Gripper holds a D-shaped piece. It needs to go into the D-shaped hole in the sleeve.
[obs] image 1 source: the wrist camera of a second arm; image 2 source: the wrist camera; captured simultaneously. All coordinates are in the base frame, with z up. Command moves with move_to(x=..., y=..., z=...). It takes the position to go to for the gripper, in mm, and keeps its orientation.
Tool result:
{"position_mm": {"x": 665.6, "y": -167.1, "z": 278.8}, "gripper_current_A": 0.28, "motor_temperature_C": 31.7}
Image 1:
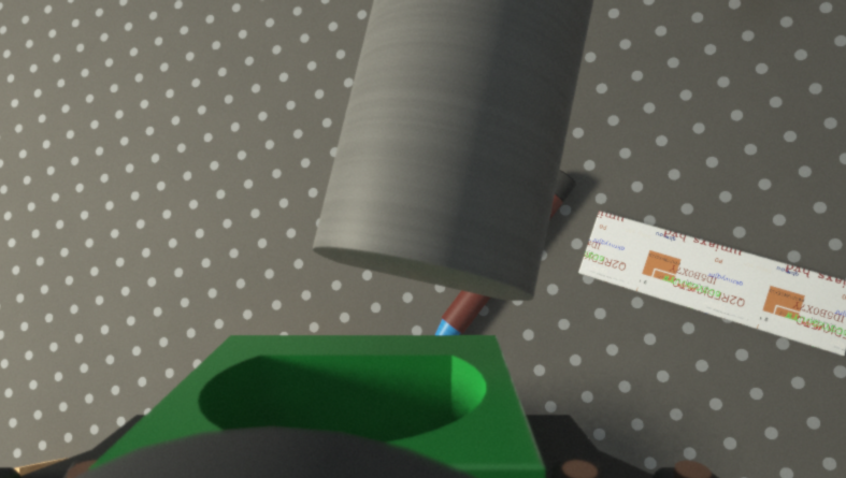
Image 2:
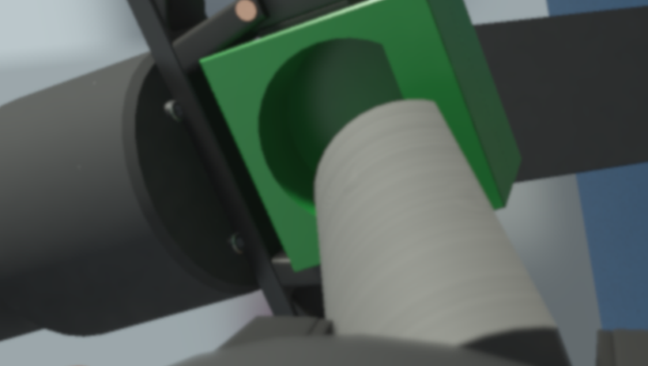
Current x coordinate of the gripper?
665.6
